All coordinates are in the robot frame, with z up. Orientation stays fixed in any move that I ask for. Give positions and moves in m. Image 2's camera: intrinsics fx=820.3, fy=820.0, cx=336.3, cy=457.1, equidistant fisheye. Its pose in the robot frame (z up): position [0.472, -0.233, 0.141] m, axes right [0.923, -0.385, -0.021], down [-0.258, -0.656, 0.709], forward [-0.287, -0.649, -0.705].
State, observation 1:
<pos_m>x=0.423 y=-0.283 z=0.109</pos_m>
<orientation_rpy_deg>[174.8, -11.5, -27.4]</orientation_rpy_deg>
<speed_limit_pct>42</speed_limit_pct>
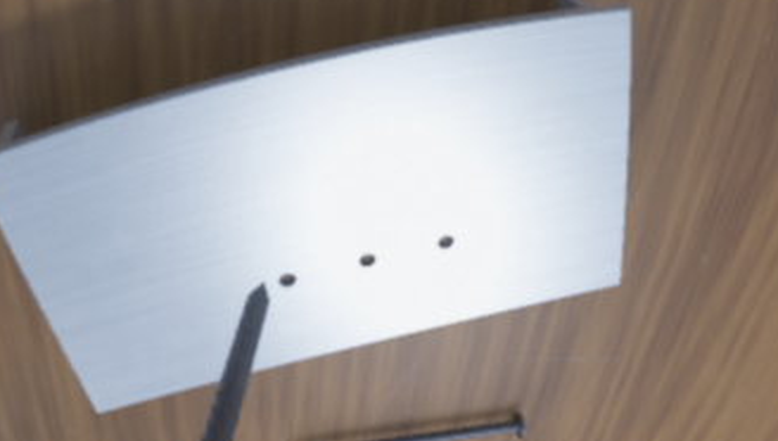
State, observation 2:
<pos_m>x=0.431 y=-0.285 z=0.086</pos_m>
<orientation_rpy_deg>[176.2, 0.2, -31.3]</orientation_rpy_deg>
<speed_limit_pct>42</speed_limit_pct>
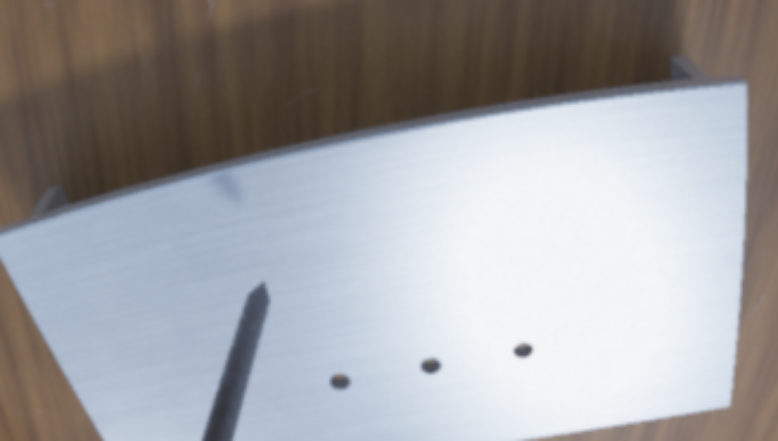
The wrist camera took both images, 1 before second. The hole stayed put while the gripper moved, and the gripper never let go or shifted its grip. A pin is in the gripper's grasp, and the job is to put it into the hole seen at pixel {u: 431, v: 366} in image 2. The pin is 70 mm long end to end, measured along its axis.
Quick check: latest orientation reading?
[176.2, 0.2, -31.3]
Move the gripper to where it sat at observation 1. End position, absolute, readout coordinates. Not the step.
x=0.423 y=-0.283 z=0.109
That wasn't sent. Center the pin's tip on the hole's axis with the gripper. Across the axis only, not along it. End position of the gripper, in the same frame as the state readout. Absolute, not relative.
x=0.447 y=-0.319 z=0.086
